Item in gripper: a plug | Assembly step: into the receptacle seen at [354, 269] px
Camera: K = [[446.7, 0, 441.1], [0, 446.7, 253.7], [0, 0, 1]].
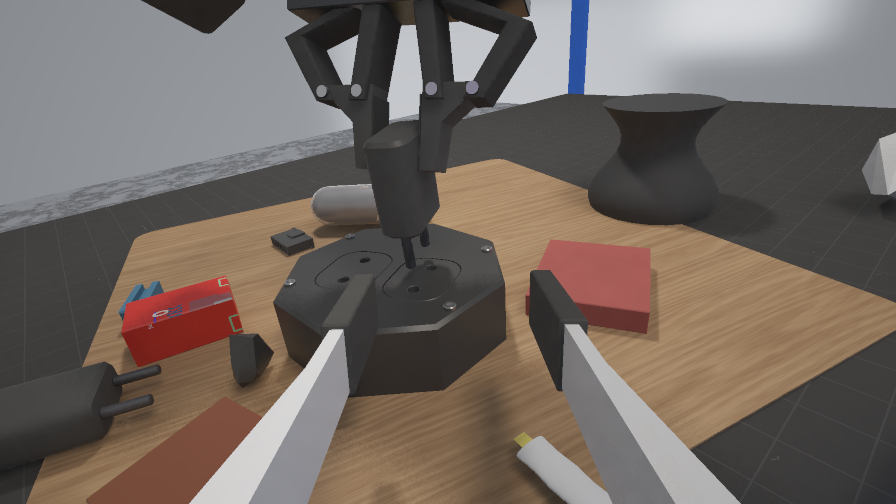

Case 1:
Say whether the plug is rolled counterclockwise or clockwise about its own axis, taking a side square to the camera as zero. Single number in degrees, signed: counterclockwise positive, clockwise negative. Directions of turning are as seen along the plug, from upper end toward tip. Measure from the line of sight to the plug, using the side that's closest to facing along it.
-24.7
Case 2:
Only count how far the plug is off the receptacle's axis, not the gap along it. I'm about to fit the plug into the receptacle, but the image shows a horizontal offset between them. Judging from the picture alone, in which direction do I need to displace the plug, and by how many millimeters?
Left, 29.5 mm.
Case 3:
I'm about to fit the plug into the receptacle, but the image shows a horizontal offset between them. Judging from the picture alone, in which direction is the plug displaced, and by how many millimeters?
Right, 29.5 mm.
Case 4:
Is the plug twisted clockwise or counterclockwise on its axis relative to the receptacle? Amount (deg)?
3.9 deg counterclockwise
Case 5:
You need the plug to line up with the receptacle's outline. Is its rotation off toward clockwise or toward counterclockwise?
It's off toward counterclockwise.
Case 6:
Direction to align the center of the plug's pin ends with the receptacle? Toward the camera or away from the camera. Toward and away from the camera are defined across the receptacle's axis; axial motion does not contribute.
away
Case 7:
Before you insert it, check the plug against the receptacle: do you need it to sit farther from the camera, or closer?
Farther
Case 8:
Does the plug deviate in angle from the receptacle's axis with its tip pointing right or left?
right
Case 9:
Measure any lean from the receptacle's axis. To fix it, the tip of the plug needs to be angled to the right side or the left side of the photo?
It needs to be angled to the left side.
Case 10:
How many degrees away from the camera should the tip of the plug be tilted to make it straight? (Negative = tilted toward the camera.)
-2.6°
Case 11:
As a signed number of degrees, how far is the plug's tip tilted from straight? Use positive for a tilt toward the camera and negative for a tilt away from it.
-2.6°
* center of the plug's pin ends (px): (418, 255)
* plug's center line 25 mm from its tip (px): (409, 204)
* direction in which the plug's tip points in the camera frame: [0.13, 0.86, 0.49]
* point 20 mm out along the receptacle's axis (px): (346, 229)
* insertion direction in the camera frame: [0.08, 0.89, 0.45]
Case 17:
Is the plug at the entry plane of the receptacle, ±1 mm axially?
no
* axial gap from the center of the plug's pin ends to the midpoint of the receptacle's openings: 6.4 mm
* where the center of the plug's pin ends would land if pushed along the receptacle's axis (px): (420, 268)
